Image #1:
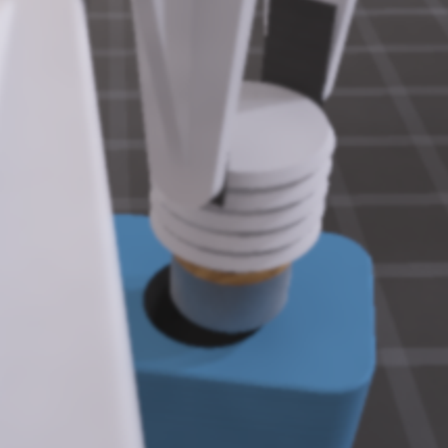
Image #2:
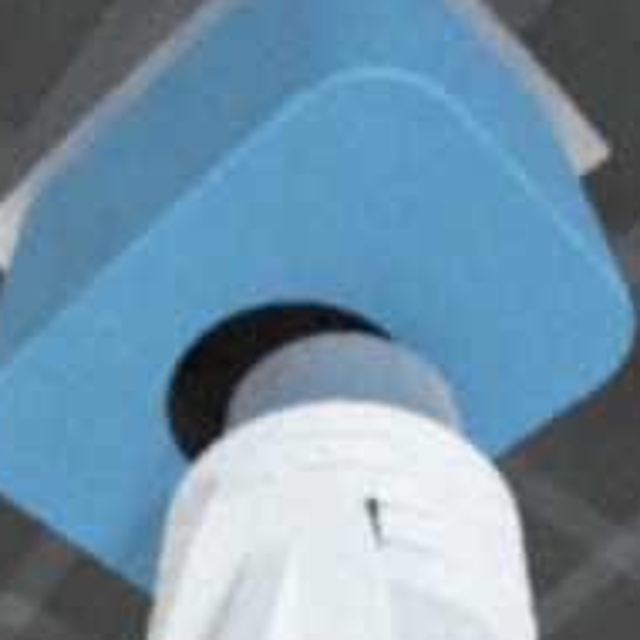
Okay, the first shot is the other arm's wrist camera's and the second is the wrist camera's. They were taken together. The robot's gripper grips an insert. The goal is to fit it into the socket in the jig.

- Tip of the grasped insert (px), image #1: [228, 293]
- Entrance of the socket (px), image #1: [206, 300]
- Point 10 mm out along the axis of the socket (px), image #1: [208, 267]
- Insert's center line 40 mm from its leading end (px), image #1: [241, 130]
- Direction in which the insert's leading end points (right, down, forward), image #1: [0.02, 0.73, 0.69]
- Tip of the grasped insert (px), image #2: [343, 427]
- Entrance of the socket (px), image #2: [293, 408]
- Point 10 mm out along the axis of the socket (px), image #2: [295, 465]
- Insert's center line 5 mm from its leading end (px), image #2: [343, 455]
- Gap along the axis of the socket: 5.4 mm
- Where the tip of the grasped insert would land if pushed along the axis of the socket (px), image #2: [340, 397]
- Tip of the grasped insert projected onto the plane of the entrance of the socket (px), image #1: [226, 310]

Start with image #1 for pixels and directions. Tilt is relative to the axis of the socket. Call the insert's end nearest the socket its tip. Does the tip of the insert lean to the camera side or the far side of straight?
It leans to the camera side, by 4°.

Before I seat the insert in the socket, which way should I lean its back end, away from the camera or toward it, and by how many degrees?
Toward the camera, by 4 degrees.

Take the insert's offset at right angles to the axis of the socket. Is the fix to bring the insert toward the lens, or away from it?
Away from the lens, 2.7 mm.

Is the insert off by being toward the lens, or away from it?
Toward the lens, 2.7 mm.
